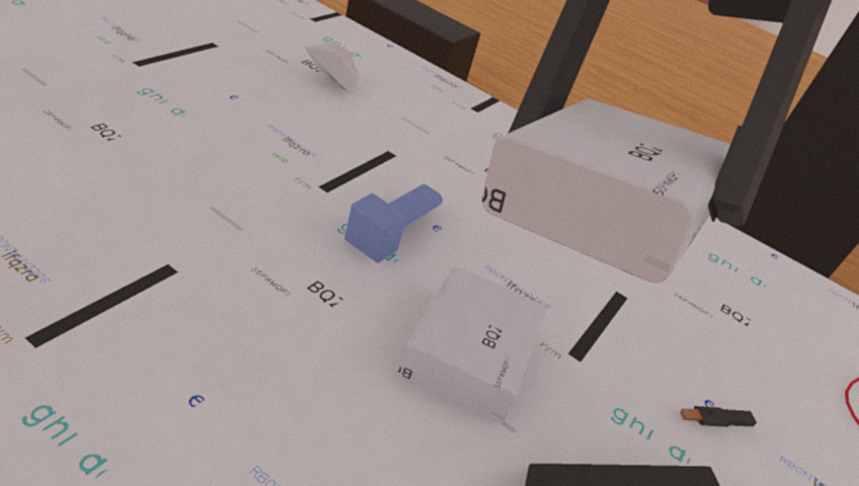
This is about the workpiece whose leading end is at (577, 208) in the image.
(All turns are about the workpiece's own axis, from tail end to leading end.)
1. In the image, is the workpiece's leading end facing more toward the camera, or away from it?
Toward
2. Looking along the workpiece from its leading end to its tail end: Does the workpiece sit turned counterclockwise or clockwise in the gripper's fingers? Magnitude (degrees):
8° clockwise
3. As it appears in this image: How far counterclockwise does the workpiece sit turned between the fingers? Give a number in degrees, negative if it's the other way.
-8
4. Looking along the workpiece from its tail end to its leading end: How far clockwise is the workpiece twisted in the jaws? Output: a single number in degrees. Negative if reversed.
-8
